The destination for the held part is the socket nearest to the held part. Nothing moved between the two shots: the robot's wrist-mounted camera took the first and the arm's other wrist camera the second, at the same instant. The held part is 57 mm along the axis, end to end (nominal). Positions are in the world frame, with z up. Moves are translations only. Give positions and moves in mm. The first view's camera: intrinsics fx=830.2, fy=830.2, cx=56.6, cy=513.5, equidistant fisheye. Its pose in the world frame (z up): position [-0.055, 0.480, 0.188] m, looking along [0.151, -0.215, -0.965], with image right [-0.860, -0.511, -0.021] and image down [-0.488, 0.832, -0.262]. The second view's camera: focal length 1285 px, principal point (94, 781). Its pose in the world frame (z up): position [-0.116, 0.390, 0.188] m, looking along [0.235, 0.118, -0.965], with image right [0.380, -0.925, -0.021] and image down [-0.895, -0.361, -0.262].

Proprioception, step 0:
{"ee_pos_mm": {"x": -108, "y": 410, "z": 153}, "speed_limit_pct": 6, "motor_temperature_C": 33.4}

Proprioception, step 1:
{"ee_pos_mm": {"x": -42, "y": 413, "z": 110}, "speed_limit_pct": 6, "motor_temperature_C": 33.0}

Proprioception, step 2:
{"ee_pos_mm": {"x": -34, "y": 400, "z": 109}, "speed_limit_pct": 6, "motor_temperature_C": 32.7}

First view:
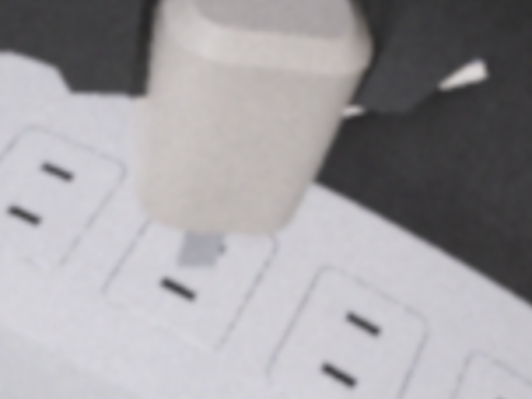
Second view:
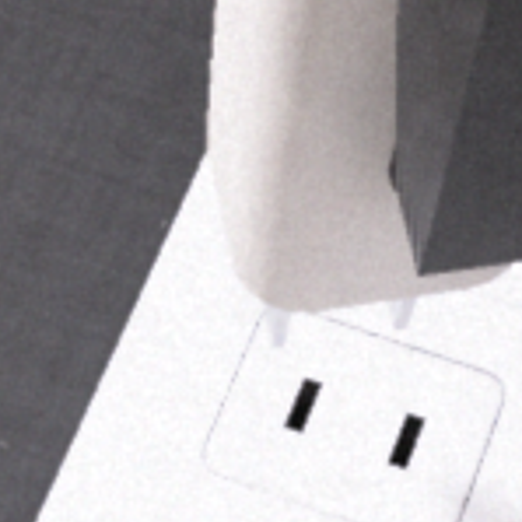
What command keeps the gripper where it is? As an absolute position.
{"x": -34, "y": 400, "z": 109}

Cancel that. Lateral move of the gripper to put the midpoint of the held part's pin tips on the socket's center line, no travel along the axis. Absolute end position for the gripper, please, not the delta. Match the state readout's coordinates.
{"x": -34, "y": 394, "z": 109}

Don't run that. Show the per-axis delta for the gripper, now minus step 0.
{"x": 74, "y": -10, "z": -44}
